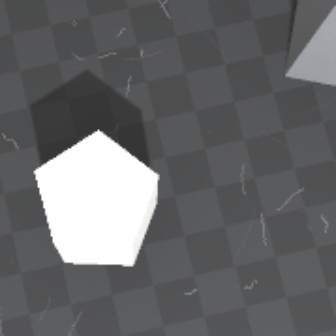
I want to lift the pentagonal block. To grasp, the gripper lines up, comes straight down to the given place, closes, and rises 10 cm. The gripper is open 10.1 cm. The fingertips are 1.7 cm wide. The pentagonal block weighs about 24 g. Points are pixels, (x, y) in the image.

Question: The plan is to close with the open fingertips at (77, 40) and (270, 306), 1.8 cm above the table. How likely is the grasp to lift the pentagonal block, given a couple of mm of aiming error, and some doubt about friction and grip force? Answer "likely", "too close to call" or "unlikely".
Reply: unlikely
